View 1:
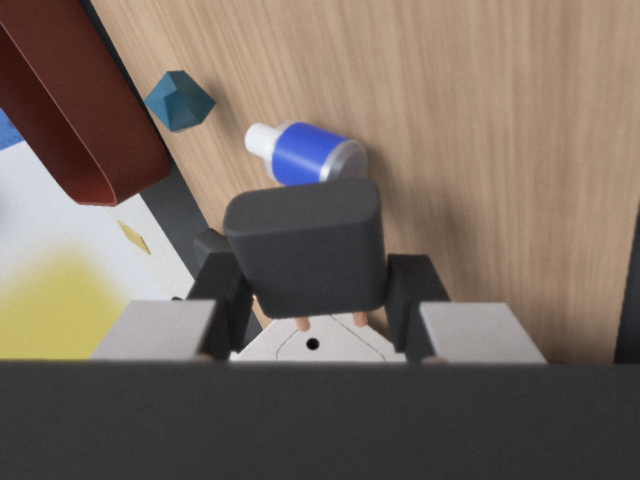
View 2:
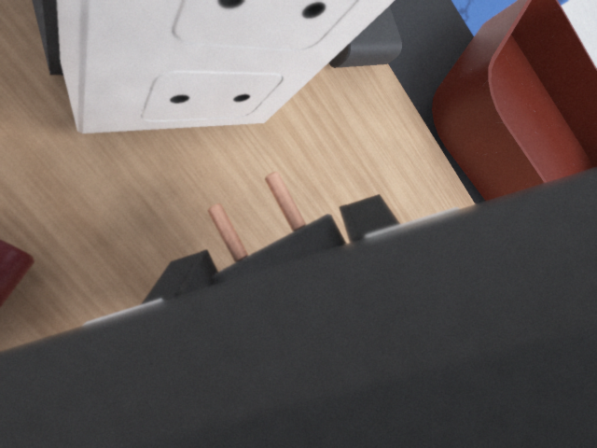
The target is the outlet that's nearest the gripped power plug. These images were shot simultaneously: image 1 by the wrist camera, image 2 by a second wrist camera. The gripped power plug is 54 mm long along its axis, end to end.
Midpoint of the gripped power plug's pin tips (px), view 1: (332, 325)
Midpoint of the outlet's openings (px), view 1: (331, 359)
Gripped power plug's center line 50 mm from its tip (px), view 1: (302, 214)
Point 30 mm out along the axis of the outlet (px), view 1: (337, 321)
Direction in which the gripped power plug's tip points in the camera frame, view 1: [0.17, 0.69, 0.70]
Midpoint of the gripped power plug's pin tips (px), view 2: (241, 190)
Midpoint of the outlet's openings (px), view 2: (212, 98)
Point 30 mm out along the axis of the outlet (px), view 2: (238, 197)
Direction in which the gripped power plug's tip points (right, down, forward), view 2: [-0.47, -0.88, -0.01]
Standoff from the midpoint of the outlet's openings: 2.8 cm
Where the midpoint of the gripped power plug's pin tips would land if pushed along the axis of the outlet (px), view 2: (217, 96)
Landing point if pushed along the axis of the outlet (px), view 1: (327, 360)
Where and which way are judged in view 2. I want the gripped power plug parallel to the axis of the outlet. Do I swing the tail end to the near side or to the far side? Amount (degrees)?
Near side, 1 degree
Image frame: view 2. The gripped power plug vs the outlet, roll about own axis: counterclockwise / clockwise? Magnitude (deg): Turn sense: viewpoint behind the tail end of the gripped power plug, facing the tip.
Counterclockwise, 40 degrees
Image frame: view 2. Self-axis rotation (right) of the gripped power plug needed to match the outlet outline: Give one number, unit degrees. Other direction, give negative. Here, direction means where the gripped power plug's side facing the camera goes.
40
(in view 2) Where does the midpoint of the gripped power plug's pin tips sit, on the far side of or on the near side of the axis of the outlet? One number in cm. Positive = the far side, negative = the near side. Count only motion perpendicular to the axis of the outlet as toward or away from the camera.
-0.1
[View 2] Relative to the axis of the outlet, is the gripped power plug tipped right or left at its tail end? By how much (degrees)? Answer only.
Right, 13 degrees
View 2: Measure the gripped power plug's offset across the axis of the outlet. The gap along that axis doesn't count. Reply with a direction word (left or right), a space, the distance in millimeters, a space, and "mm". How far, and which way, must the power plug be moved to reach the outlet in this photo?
left 2 mm
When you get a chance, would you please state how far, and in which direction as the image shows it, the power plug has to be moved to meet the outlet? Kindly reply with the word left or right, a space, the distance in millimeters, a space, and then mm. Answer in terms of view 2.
left 2 mm
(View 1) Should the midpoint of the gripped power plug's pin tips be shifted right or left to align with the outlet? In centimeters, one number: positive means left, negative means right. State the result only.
-0.2
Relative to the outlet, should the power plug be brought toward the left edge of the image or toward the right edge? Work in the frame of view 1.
It should be brought toward the right edge.
